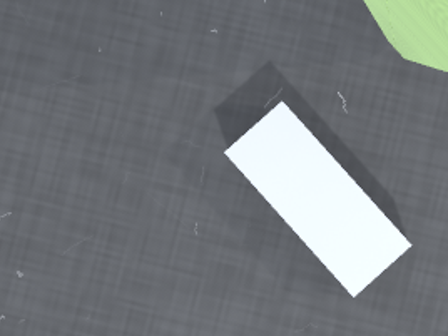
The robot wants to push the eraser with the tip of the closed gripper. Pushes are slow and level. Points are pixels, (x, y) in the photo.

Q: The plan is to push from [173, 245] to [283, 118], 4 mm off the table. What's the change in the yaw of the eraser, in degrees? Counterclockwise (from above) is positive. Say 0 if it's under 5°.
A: -43
